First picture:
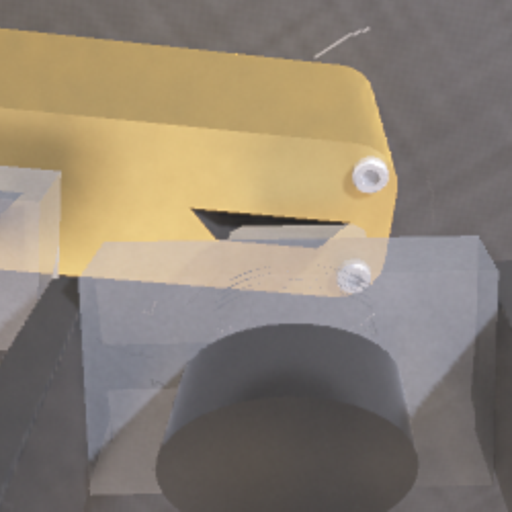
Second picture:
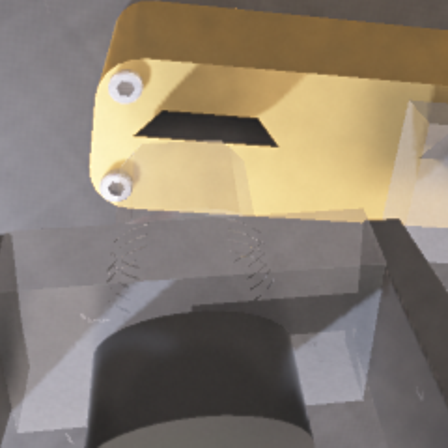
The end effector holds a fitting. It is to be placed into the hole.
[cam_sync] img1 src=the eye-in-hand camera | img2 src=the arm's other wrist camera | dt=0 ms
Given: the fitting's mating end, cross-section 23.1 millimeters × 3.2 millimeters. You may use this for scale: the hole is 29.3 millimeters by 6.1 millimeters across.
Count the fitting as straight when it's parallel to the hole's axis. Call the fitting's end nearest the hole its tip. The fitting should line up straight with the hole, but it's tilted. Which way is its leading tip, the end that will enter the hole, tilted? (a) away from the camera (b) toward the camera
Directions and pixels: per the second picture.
b
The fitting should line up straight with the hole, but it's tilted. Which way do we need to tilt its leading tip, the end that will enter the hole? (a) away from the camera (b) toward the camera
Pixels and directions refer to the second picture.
a
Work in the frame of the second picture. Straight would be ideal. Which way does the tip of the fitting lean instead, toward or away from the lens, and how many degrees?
Toward the lens, 10°
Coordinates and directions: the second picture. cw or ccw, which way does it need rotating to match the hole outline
cw
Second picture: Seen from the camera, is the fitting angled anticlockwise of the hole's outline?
Yes
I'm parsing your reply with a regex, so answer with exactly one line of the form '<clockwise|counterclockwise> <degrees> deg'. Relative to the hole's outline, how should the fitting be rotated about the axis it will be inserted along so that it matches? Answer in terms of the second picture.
clockwise 7 deg
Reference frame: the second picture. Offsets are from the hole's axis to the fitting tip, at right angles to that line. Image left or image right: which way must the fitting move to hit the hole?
Image right
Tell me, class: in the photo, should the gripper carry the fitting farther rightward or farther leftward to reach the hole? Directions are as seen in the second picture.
It should carry it farther rightward.
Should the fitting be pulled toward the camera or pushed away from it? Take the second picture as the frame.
pulled
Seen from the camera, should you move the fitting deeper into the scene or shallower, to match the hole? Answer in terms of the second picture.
Shallower
